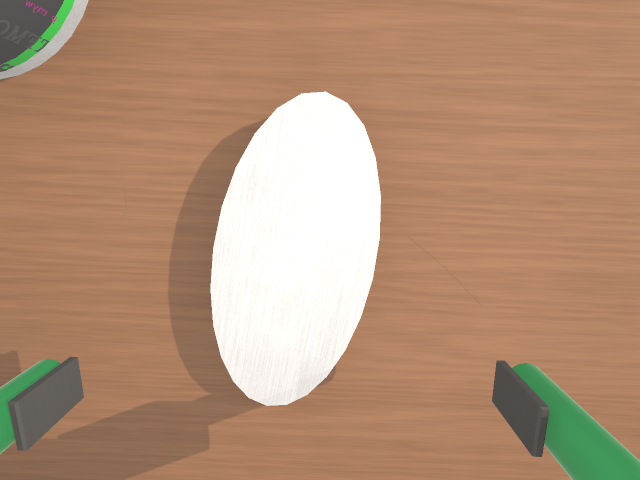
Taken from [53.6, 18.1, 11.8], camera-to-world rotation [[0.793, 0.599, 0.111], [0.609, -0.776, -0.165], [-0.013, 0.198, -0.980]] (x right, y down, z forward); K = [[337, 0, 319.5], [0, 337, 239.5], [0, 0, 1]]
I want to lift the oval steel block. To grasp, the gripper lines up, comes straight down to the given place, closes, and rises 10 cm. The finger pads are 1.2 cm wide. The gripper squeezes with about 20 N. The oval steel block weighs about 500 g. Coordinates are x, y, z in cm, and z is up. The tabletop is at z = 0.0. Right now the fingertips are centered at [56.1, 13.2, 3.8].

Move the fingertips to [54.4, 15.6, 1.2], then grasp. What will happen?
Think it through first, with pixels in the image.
Open fingertips: [127, 247] and [468, 248]
Their height above the table: 1.2 cm
Way in: clear.
The fingers overlap it by 0.3 cm from their tips.
Width at the pads: 5.2 cm
Once gripped, the pads press on it head-on.
Weight: about 500 g
Center of mass: [295, 257], 0.4 cm horizontally from the middle of where it's gripped
The pads can hold that.
Answer: It's held firmly, and lifts cleanly.

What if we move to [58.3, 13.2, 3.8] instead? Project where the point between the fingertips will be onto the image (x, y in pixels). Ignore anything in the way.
[349, 422]

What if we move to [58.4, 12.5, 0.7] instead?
[333, 374]
